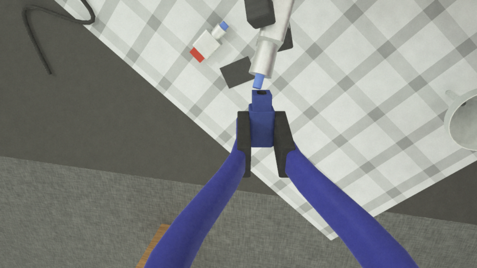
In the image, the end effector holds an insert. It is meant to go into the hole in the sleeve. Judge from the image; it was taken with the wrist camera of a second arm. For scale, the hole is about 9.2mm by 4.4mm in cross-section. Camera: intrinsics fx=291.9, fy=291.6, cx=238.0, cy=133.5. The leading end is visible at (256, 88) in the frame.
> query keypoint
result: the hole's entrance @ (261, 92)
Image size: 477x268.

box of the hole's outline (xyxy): [256, 90, 266, 94]
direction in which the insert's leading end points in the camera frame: [-0.26, 0.96, 0.10]
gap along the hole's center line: 2.4 mm
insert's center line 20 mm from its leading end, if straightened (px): (257, 41)
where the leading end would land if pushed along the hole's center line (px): (256, 93)
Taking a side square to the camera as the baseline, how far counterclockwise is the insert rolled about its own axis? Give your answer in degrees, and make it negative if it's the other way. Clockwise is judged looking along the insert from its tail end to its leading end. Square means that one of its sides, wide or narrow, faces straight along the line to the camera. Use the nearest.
+2.6
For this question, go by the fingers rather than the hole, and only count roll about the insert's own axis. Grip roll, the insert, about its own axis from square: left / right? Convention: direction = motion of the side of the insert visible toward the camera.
right
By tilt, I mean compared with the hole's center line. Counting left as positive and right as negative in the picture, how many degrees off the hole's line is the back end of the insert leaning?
-13.9°
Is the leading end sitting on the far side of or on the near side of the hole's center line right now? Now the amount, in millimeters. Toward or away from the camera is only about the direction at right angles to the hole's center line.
Can't tell exactly from this view: probably between 11.0 mm to the near side and 1.0 mm to the near side. I'd look again from closer, or from another side.
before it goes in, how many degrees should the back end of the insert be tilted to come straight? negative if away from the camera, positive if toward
+15.0°
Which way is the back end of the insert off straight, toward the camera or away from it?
Away from the camera, by 15.0°.
